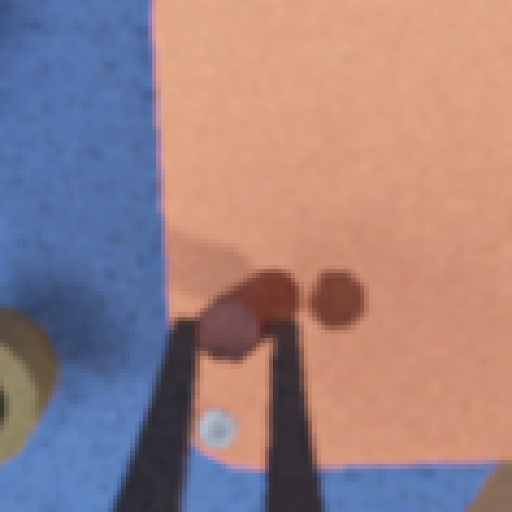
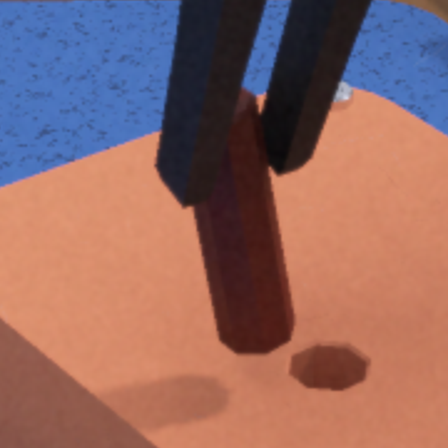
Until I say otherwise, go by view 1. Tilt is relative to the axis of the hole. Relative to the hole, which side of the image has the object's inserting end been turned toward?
Right
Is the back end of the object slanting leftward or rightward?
It slants leftward.
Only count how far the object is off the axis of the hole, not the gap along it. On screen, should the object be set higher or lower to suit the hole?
lower
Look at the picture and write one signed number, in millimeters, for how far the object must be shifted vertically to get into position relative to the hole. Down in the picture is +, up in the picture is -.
+1.5 mm
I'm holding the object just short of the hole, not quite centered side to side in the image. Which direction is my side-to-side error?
Leftward.
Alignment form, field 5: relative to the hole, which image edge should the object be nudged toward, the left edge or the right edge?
Right edge
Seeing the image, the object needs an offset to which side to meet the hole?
The right
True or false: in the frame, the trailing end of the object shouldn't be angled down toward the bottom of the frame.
False
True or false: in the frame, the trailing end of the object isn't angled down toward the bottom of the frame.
True
